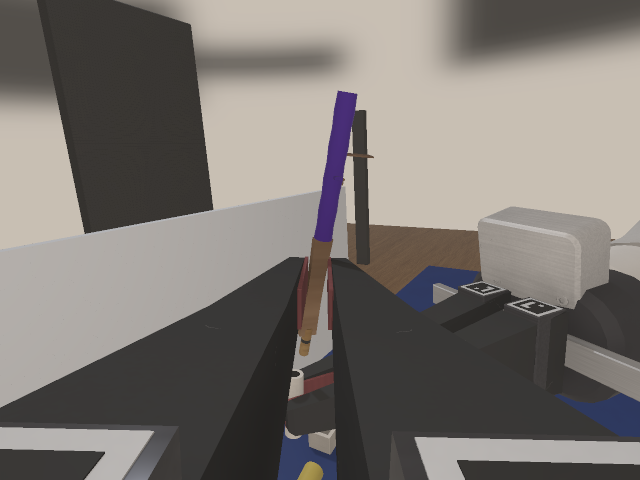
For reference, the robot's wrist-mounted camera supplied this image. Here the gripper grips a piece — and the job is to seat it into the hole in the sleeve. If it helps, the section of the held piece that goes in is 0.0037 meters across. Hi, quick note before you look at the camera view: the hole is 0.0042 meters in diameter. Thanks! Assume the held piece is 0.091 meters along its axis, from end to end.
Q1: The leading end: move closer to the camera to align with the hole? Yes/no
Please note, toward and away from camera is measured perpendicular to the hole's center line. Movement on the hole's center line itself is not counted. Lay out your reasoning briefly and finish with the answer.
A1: Leading end at (303, 353), hole at (294, 374)
Gap along the axis ≈ 5.6 mm
Pushed straight in, it lands at (303, 366)
Its miss has a component of 7.1 px farther from the camera
Scale that way ≈ 1.44 px/mm
Offset = 7.1 / 1.44 = 4.9 mm
=> Yes
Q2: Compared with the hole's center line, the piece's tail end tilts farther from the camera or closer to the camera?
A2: Closer
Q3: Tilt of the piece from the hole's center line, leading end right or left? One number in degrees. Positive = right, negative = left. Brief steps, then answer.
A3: Leading end at (303, 353)
50 mm back along its center line: (324, 230)
If it were straight, that would be at (304, 220)
The difference has a component of 18.3 px right
At about 2.99 px/mm, that's 18.3 / 2.99 = 6.1 mm
Its tail end leans asin(6.1 / 50) = 7° that way, so its leading end points left
=> -7
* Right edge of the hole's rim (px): (299, 373)
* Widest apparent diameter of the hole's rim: 11 px
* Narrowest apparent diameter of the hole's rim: 6 px
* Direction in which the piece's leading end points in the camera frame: [-0.15, 0.91, 0.39]
